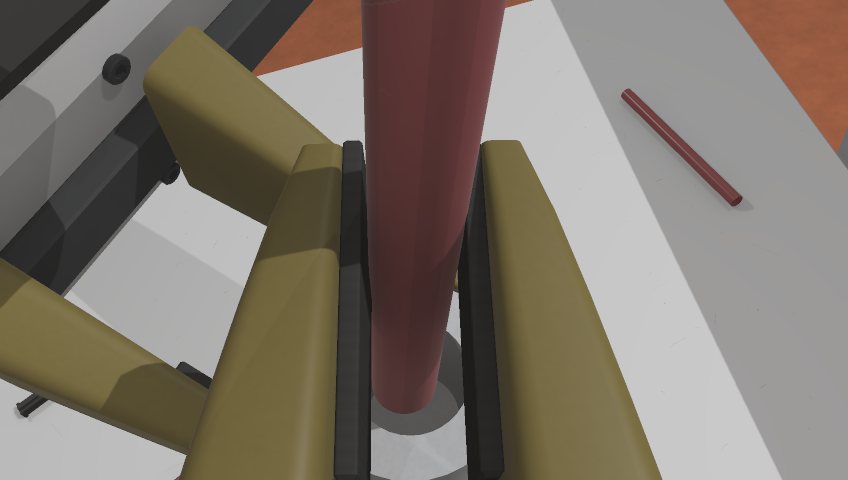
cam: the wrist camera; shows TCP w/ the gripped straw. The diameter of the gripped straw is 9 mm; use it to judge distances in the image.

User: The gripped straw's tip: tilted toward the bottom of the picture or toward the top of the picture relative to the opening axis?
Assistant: down
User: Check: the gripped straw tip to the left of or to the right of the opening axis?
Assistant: left
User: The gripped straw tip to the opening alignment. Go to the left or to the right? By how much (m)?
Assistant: right, 0.0009 m
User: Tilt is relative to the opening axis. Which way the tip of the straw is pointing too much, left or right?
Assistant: It points too much to the left.
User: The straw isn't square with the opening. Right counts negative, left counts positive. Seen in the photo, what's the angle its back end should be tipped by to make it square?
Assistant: 3°
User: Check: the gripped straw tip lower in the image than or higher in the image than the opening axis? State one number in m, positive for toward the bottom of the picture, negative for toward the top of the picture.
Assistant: 0.0018
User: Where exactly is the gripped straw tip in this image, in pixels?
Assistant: [403, 382]
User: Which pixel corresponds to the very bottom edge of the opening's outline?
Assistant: [410, 435]
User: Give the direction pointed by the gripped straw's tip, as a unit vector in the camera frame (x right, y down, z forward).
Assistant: [-0.05, 0.53, 0.84]
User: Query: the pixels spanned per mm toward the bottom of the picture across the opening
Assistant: 6.7
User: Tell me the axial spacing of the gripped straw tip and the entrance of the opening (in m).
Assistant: 0.0028 m
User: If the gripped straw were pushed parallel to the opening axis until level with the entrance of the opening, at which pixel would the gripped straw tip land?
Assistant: [404, 387]
